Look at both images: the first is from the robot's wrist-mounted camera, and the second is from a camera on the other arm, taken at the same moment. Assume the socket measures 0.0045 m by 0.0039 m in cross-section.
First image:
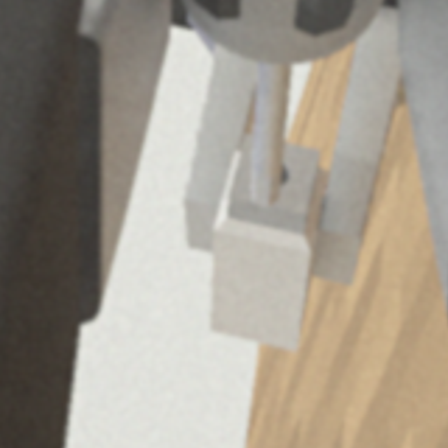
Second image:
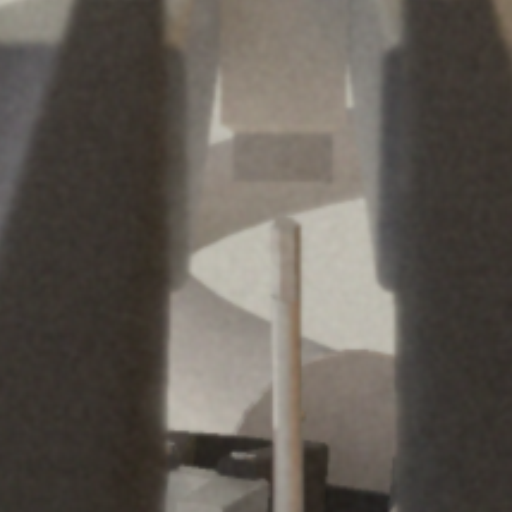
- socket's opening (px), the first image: [274, 173]
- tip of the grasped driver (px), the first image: [265, 194]
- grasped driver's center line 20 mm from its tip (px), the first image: [270, 126]
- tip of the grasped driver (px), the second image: [285, 223]
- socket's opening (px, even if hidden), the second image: [283, 164]
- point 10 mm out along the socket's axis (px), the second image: [282, 246]
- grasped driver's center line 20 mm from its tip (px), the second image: [287, 360]
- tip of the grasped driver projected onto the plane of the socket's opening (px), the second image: [286, 134]
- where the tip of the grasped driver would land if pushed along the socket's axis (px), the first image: [261, 240]
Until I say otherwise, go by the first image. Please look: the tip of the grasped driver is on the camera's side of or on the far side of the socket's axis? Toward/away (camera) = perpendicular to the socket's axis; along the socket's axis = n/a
camera's side
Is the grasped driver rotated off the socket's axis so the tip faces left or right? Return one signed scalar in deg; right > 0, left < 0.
0
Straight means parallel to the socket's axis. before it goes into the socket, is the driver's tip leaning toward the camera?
no
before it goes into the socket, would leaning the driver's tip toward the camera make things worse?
no
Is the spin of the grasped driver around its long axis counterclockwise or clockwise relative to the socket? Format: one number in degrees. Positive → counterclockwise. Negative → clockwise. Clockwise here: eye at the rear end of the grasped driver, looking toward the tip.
-5
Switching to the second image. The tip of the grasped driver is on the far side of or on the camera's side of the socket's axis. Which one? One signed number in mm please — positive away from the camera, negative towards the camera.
10.7
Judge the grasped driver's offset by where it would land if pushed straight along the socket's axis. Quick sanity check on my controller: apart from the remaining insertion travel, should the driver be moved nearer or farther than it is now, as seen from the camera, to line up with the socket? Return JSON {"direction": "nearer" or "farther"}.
{"direction": "nearer"}
